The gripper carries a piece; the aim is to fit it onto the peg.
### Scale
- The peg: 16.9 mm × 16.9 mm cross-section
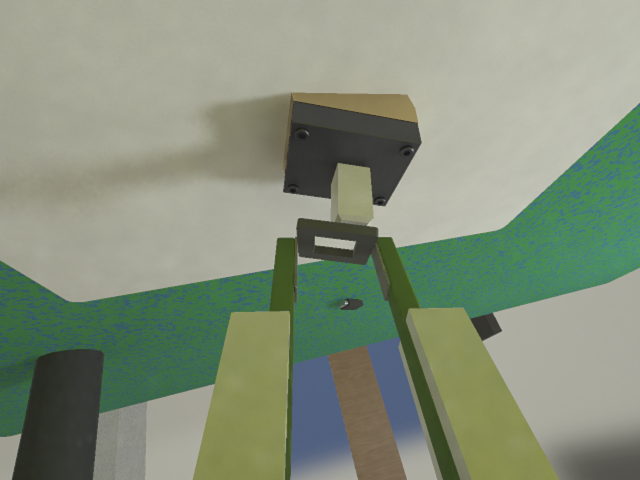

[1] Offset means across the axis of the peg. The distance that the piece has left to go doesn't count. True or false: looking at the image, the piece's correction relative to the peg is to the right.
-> True
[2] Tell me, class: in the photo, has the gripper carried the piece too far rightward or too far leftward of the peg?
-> It has carried it too far leftward.
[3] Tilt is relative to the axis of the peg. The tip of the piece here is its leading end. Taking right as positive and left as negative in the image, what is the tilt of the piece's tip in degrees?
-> 6°
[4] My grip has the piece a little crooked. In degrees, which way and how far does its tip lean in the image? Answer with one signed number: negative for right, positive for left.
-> -6°
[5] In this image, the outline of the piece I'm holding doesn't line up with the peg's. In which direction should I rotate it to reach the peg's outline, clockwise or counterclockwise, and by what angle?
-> Clockwise, 8°.
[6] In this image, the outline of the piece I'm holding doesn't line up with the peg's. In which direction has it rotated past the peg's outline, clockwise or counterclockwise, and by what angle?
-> Counterclockwise, 8°.
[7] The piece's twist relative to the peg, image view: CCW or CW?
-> CCW
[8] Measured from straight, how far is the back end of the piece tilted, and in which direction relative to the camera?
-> 7°, away from the camera
